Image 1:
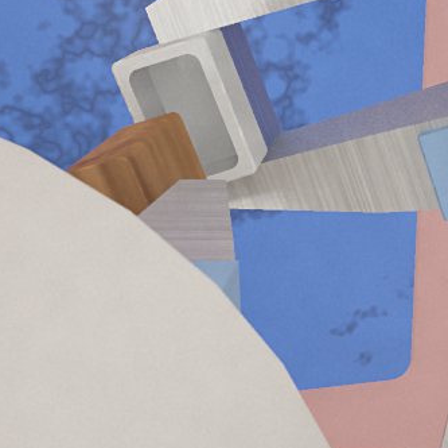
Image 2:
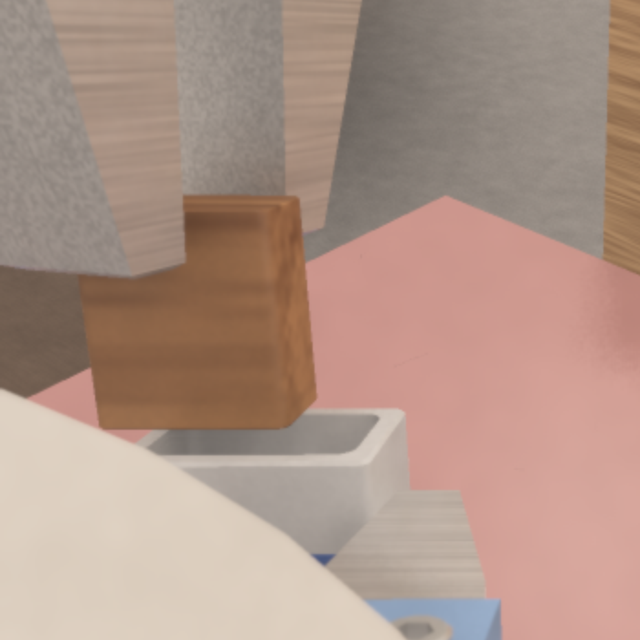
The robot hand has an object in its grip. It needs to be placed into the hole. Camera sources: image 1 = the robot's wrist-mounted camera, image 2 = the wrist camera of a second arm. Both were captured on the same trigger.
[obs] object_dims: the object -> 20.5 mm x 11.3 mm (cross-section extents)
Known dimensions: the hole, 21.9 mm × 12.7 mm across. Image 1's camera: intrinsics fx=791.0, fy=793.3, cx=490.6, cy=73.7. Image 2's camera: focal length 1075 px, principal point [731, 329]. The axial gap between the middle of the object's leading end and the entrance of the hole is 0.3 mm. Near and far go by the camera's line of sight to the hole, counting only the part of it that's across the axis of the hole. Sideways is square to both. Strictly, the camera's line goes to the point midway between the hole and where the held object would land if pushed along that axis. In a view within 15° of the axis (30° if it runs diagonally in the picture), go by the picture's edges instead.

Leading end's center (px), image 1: [170, 172]
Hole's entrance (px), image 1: [184, 120]
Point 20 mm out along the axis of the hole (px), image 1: [143, 158]
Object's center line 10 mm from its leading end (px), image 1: [150, 193]
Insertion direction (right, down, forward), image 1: [-0.07, -0.23, 0.97]
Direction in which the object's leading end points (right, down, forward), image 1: [-0.07, -0.23, 0.97]
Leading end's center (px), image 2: [212, 413]
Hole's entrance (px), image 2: [267, 433]
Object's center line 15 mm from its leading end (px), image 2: [198, 284]
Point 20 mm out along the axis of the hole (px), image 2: [248, 253]
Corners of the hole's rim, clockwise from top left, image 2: [136, 455], [189, 414], [384, 413], [352, 454]
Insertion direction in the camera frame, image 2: [-0.02, 0.97, 0.26]
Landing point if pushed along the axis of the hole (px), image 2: [213, 415]
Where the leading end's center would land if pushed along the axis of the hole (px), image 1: [170, 171]

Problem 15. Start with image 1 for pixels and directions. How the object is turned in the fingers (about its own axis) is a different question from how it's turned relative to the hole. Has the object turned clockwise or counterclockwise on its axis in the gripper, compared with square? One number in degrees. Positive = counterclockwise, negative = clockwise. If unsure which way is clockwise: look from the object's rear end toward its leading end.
18.4

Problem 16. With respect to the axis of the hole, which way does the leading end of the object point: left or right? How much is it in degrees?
0.0 degrees

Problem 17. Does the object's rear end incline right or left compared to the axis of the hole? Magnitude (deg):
0.0 degrees

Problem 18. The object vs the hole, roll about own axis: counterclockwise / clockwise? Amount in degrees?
0.2 degrees clockwise

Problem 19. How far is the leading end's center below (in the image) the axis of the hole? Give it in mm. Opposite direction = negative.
9.4
